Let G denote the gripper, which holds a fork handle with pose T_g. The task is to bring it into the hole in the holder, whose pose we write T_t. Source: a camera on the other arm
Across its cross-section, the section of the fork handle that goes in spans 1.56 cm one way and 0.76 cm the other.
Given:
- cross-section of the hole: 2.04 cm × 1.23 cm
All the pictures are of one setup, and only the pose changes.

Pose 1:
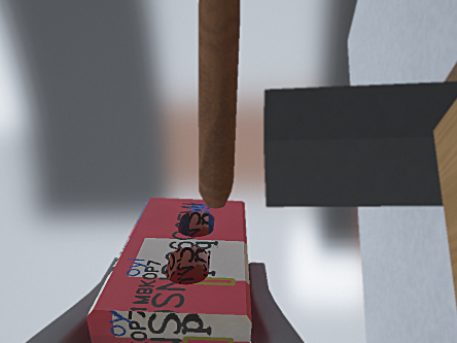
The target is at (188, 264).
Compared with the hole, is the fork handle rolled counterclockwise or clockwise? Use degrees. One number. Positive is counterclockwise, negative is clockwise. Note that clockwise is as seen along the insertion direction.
-4

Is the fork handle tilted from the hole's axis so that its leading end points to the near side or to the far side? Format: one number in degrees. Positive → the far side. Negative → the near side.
-3

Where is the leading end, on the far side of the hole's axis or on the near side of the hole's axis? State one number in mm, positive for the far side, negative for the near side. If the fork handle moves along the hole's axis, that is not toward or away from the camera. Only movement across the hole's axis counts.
-8.1

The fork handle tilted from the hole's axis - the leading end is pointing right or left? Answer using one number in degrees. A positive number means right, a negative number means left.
0
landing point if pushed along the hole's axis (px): (215, 280)
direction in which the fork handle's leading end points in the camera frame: [-0.03, 0.89, 0.46]

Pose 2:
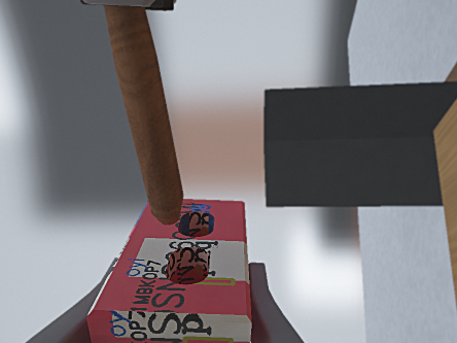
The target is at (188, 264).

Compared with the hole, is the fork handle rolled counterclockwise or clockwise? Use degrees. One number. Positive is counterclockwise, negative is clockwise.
0

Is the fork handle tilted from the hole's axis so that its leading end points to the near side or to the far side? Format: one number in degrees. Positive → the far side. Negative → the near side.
1

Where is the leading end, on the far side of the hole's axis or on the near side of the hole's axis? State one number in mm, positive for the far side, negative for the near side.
1.5

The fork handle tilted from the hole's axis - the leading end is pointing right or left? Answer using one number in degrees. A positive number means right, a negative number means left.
9
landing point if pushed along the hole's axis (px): (173, 262)
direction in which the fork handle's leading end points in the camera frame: [0.11, 0.84, 0.53]

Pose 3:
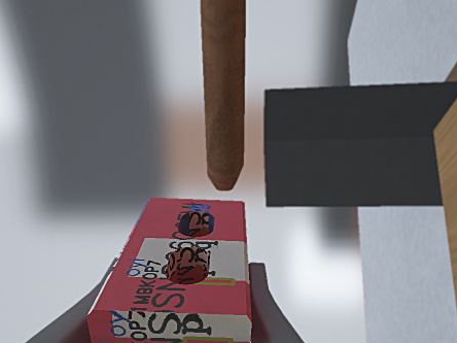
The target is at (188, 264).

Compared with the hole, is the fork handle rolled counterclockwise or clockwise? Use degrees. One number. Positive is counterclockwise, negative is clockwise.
-12

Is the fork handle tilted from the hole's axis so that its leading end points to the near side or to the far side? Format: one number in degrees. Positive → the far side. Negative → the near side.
2

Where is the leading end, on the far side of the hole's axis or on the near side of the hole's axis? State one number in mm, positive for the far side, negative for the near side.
-0.9

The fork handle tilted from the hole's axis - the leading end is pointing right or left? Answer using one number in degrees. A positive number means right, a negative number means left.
3
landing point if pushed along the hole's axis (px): (223, 266)
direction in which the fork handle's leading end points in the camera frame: [0.01, 0.85, 0.53]
